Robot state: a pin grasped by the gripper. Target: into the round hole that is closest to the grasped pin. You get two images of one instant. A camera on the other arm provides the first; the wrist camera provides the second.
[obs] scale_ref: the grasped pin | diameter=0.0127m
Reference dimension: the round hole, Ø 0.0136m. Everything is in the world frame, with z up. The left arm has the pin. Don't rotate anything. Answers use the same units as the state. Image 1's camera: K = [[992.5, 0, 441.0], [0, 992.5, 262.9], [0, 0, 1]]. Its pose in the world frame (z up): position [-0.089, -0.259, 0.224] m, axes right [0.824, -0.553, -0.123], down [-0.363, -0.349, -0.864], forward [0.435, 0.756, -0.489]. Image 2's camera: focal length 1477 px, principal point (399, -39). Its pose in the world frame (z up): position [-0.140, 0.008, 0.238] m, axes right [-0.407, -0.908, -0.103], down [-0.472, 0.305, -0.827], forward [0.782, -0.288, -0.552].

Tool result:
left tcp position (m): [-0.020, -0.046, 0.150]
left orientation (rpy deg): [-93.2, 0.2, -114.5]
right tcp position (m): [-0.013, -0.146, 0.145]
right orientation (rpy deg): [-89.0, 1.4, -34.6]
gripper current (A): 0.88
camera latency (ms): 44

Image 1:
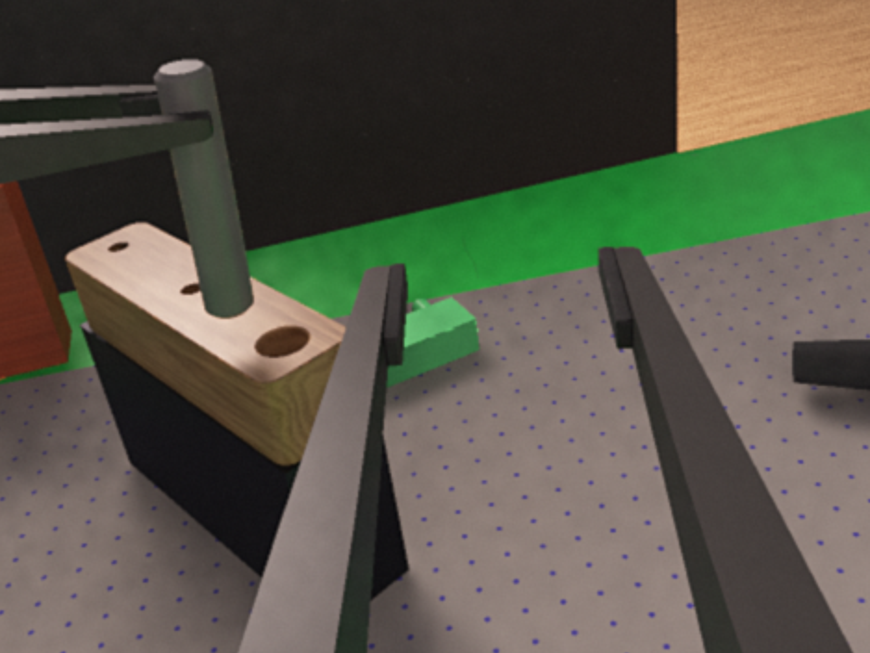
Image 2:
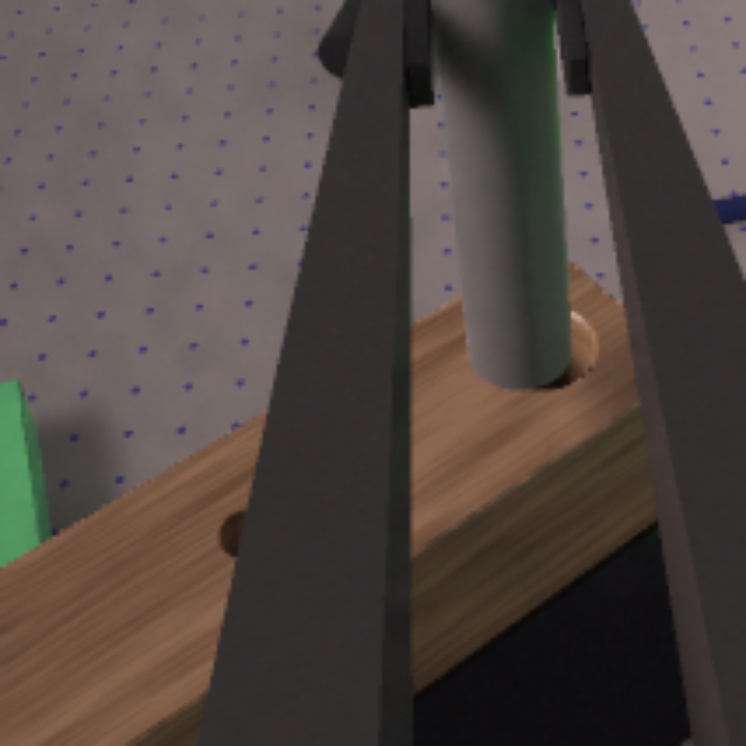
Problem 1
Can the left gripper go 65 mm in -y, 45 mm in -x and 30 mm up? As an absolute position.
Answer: [-0.065, -0.111, 0.180]
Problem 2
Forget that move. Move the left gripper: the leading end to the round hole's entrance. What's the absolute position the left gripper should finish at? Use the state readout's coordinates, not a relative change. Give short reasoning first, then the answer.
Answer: Now at [-0.020, -0.046, 0.150]
Move by [0.009, -0.007, -0.011]
x: -0.020 + 0.009 = -0.011
y: -0.046 - 0.007 = -0.053
z: 0.150 - 0.011 = 0.139
Answer: [-0.011, -0.053, 0.139]
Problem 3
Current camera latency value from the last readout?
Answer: 44 ms
